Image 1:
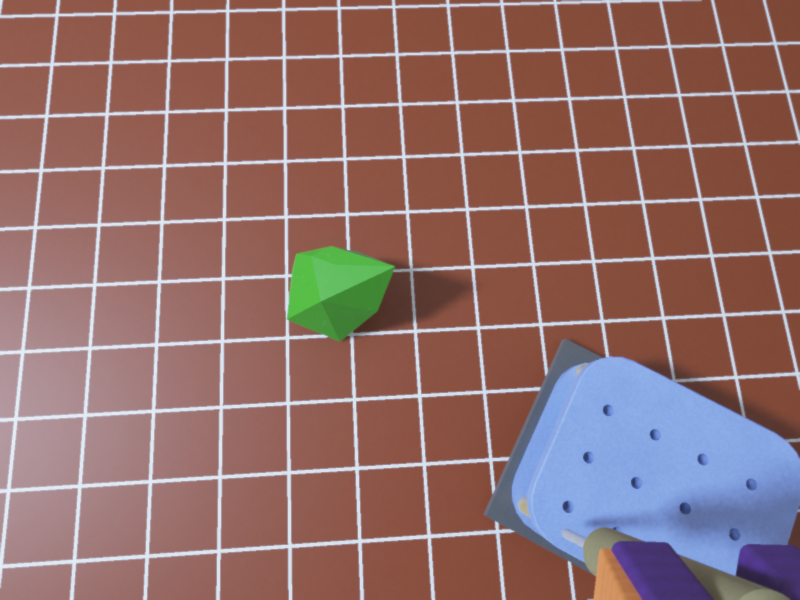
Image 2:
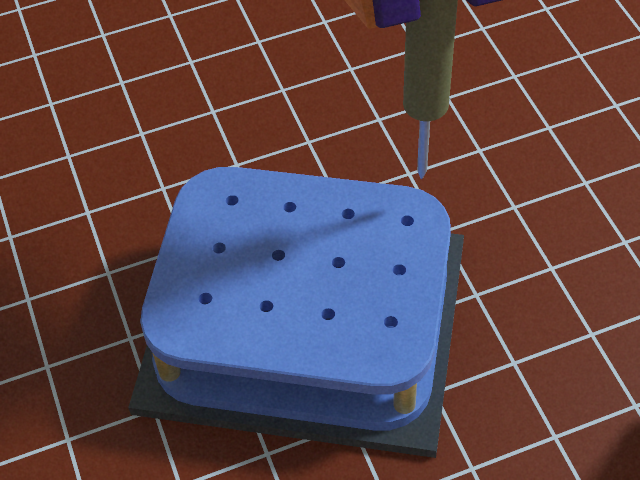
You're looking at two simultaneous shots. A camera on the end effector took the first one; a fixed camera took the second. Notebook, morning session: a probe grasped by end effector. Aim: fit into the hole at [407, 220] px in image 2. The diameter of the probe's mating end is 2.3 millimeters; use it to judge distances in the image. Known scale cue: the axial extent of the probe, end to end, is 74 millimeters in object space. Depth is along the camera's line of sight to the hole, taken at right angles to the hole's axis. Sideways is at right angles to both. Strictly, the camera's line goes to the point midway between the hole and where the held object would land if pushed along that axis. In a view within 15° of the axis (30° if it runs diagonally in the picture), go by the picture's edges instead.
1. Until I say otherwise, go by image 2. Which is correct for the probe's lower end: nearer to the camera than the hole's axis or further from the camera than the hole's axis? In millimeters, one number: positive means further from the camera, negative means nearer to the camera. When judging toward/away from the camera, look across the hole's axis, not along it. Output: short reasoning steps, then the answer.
Image 2: tip at [421, 178], hole at [407, 220]
Image 1: tip at [561, 531], hole at [568, 506]
Let g be the gap along the axis, d the offset away from image 2's camera, and s the offset to the right in image 2
s ≈ 2.8 mm
In image 2 it looks 9.7 mm out along the axis: 0.59 g + 0.81 d - 0.01 s = 9.7
In image 1 it looks 5.9 mm across the axis (down is positive): 1.0 d + 0.03 s = 5.9
Solving: g = 8.5 mm, d = 5.8 mm
Final answer: 5.8

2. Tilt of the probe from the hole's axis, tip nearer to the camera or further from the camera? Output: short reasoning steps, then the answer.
Tip at [421, 178]
50 mm back along its center line: [430, 24]
If it were straight, that would be at [429, 17]
The difference has a component of 6.0 px nearer to the camera
At about 3.66 px/mm, that's 6.0 / 3.66 = 1.6 mm
Its back end leans asin(1.6 / 50) = 2° that way, so its tip points further from the camera
Final answer: Further

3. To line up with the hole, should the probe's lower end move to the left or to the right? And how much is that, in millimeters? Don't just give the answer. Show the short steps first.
Tip at [421, 178], hole at [407, 220]
Gap along the axis ≈ 8.5 mm
Pushed straight in, it lands at [420, 201]
Its miss has a component of 12.2 px to the right
Scale that way ≈ 4.31 px/mm
Offset = 12.2 / 4.31 = 2.8 mm
Final answer: Left, 2.8 mm
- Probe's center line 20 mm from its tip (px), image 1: [594, 547]
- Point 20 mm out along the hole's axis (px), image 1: [598, 520]
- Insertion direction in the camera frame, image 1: [-0.03, 0.23, 0.97]
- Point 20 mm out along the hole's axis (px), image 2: [409, 166]
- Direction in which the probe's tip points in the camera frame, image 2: [0.03, 0.55, 0.83]
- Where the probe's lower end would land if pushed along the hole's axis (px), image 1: [551, 524]
